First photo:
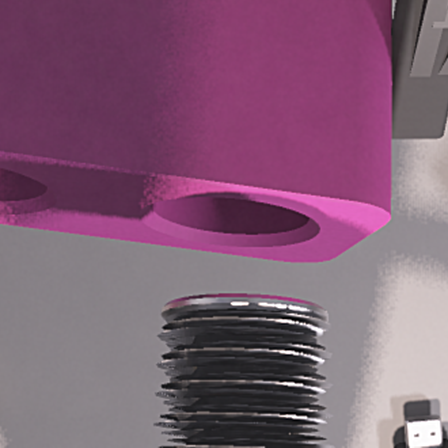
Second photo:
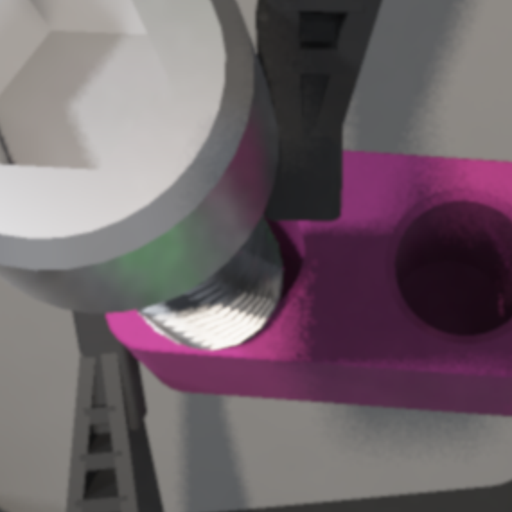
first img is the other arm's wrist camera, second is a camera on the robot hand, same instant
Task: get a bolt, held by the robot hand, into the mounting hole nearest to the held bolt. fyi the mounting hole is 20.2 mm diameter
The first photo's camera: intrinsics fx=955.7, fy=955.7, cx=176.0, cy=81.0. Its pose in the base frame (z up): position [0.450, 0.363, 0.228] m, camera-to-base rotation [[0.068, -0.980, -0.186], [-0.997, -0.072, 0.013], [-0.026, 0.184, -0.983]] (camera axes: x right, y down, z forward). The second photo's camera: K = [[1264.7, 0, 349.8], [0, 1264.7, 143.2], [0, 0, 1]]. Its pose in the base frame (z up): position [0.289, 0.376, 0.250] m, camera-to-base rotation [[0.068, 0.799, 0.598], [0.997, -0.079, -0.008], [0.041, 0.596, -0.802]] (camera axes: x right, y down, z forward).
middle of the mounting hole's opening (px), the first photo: (228, 224)
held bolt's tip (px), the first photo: (244, 308)
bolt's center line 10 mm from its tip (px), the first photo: (243, 399)
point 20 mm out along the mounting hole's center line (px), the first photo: (216, 387)
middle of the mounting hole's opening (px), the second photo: (234, 248)
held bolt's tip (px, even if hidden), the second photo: (212, 279)
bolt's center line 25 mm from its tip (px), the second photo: (175, 231)
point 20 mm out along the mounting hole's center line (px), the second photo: (219, 209)
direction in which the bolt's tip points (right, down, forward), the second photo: [0.06, 0.32, 0.94]
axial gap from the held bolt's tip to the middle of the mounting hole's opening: 11.7 mm
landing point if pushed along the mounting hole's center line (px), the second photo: (221, 298)
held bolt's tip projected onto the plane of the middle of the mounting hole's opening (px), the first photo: (250, 210)
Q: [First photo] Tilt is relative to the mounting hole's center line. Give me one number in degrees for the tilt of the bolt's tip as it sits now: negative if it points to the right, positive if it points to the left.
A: +3°
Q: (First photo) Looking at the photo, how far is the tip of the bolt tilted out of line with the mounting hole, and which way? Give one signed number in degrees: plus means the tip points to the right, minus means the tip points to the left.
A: -3°
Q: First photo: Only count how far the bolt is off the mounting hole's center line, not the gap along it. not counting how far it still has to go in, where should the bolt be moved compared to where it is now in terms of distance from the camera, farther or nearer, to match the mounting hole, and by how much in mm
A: farther, 7.0 mm
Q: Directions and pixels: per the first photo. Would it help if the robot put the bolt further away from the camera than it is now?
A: Yes
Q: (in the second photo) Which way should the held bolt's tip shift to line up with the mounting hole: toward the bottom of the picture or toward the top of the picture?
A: up
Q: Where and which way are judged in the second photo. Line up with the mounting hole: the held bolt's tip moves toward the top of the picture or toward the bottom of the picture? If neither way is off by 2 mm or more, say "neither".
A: up
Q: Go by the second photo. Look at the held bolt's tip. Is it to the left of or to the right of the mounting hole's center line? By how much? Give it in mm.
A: 1.6 mm left
